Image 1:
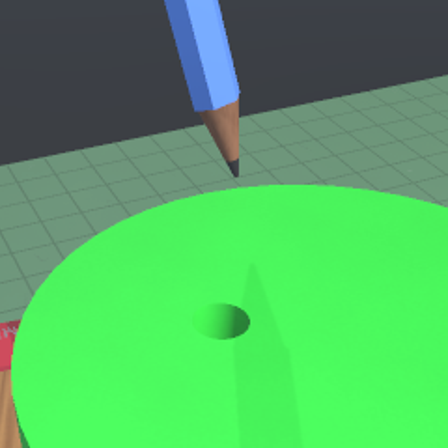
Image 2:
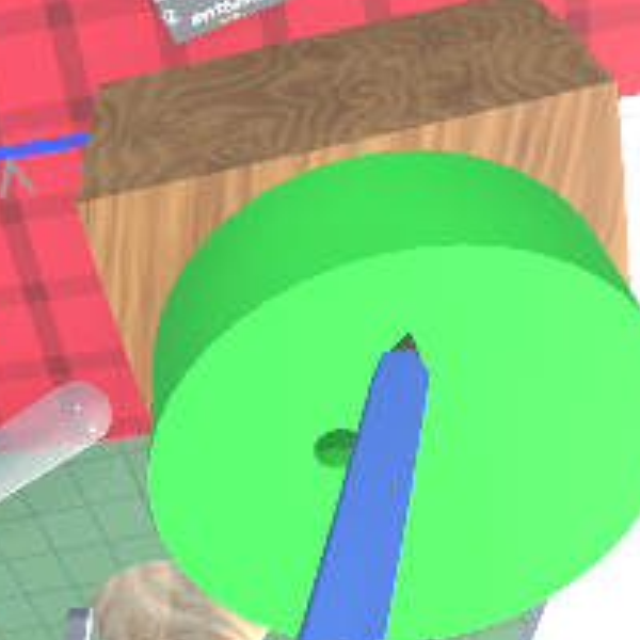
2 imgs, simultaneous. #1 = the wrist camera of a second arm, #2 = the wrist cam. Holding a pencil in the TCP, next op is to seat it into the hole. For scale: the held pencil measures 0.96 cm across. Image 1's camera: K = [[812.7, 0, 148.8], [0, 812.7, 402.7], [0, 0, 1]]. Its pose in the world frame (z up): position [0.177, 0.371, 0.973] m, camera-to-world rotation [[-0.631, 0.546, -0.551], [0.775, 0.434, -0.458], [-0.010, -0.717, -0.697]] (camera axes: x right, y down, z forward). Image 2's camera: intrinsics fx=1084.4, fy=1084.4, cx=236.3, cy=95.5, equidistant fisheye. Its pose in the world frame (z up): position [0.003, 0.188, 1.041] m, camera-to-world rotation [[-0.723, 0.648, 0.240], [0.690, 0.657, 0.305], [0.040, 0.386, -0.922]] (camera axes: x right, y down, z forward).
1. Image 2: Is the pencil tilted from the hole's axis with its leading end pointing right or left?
Right
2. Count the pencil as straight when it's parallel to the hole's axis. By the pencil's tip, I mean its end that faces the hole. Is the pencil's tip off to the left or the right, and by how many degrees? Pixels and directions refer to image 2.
The right, 12°
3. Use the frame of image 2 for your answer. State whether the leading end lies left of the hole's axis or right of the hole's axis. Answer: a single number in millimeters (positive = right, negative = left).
16.9
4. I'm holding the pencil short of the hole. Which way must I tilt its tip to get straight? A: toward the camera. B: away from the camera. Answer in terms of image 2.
A
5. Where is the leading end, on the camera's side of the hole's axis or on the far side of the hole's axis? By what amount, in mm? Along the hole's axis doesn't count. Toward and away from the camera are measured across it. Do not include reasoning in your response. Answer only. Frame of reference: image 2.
Camera's side, 30.3 mm
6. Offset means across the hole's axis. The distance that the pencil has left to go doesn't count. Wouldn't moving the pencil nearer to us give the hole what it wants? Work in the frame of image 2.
No
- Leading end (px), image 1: (236, 176)
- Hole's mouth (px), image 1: (220, 320)
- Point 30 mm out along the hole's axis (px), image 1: (230, 165)
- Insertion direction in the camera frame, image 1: [0.01, 0.72, 0.70]
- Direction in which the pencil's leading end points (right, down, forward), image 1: [0.30, 0.78, 0.55]
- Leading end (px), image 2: (409, 335)
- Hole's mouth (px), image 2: (339, 448)
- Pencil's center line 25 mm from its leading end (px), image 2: (394, 402)
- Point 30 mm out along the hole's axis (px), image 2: (359, 560)
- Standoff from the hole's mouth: 9.4 mm
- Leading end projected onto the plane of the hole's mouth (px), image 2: (399, 305)
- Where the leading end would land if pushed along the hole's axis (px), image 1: (233, 217)
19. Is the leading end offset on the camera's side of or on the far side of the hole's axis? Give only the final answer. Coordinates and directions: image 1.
Far side
